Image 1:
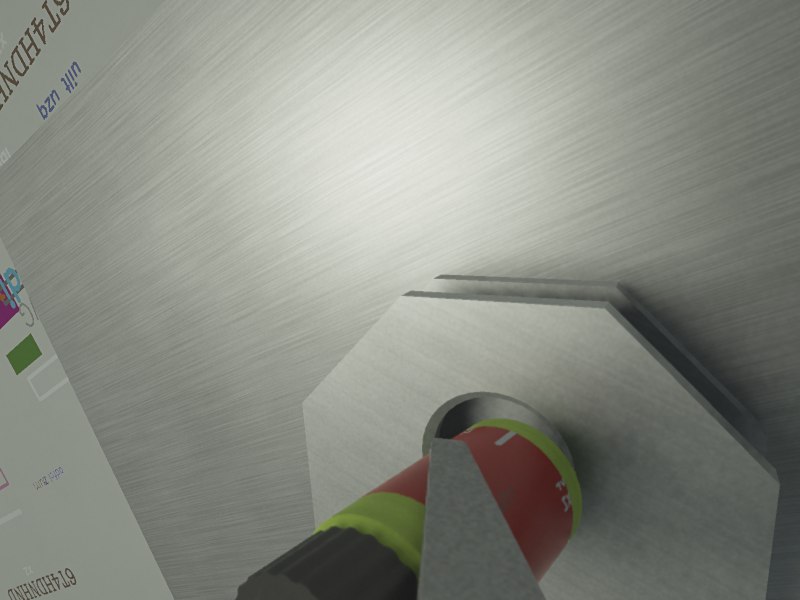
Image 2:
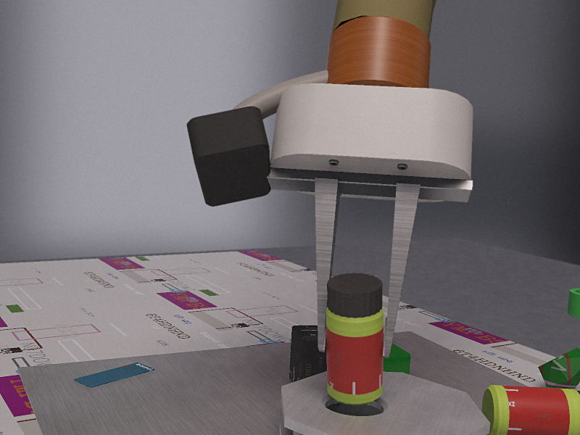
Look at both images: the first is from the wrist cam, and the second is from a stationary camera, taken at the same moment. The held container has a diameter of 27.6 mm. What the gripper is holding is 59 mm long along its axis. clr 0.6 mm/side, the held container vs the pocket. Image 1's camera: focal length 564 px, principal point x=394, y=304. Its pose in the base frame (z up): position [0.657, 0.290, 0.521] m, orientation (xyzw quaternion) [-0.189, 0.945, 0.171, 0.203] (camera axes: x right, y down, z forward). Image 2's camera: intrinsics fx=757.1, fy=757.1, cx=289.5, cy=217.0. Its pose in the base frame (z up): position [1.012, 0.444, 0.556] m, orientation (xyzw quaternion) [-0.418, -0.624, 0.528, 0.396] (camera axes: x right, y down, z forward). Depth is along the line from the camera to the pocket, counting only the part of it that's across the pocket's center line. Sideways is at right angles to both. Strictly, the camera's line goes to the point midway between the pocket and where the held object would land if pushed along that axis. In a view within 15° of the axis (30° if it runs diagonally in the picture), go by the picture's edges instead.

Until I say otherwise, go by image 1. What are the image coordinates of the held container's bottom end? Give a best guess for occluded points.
x=516, y=482
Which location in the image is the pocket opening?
x=494, y=465
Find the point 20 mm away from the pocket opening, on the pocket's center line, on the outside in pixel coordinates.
x=460, y=521
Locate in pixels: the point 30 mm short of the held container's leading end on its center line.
x=434, y=558
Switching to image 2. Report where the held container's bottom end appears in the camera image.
x=355, y=392
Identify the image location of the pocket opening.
x=354, y=403
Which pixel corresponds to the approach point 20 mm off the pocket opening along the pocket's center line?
x=357, y=363
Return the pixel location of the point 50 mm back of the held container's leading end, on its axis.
x=354, y=300
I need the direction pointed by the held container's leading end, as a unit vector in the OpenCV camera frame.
[0.03, 0.95, 0.30]
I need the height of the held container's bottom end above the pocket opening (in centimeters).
0.3 cm
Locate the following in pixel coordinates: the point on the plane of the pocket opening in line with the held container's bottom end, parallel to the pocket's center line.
x=354, y=399
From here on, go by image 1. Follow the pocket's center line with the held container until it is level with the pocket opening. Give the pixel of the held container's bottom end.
x=520, y=474
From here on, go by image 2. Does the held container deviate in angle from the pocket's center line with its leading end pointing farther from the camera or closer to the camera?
farther
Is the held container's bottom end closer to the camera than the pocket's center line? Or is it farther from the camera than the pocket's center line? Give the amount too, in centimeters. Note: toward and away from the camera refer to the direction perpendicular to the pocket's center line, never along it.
farther, 0.6 cm
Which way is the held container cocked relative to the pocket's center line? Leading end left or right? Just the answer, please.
right
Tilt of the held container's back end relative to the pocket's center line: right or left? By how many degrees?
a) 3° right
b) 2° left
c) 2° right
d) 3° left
d
